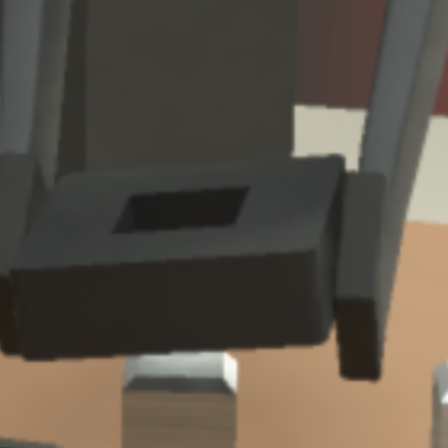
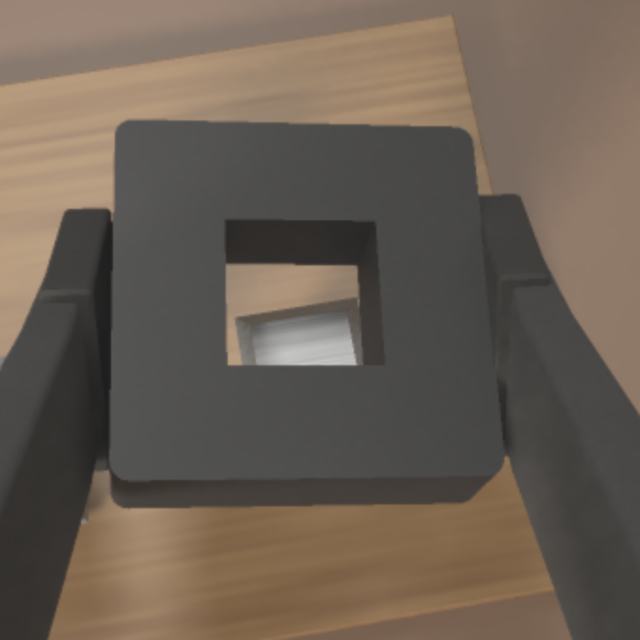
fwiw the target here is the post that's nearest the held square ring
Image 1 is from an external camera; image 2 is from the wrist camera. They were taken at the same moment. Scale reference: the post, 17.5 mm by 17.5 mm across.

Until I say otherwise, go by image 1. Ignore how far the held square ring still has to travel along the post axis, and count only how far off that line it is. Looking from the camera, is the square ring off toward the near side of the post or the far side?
Near side
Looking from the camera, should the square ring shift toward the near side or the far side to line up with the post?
Far side
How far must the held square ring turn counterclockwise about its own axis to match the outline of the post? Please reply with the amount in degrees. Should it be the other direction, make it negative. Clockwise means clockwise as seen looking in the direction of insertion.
8
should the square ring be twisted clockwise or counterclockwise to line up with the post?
counterclockwise
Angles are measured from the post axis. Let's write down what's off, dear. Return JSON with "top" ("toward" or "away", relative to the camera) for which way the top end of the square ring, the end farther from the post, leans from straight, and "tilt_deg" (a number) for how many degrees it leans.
{"top": "toward", "tilt_deg": 4}
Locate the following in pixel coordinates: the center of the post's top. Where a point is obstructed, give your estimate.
(180, 363)
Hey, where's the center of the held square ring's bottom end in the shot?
(193, 300)
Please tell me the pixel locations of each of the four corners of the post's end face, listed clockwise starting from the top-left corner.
(138, 350), (224, 352), (224, 377), (135, 375)
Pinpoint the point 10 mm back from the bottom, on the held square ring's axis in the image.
(185, 239)
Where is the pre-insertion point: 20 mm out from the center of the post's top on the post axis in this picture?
(182, 238)
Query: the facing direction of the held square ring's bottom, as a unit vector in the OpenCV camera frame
[0.16, 0.95, 0.27]
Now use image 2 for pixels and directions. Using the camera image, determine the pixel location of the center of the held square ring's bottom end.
(289, 331)
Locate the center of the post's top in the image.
(306, 364)
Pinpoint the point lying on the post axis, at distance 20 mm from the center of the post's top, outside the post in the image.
(306, 328)
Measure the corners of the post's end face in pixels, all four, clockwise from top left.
(250, 325), (346, 309), (363, 403), (265, 420)
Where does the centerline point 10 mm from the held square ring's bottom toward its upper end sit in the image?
(299, 304)
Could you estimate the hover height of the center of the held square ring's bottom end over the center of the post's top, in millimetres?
11
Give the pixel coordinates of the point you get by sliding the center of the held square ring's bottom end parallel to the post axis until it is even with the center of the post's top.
(290, 350)
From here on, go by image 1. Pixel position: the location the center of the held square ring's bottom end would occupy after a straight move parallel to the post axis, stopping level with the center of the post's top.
(191, 368)
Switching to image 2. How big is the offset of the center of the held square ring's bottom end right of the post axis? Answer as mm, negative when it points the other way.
-2
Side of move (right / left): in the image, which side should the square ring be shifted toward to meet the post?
Right
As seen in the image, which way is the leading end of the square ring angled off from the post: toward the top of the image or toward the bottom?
bottom
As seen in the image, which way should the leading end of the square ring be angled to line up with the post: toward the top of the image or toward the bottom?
top
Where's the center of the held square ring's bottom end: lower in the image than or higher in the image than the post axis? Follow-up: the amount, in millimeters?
2 mm higher
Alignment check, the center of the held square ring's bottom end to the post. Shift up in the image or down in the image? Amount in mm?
2 mm down
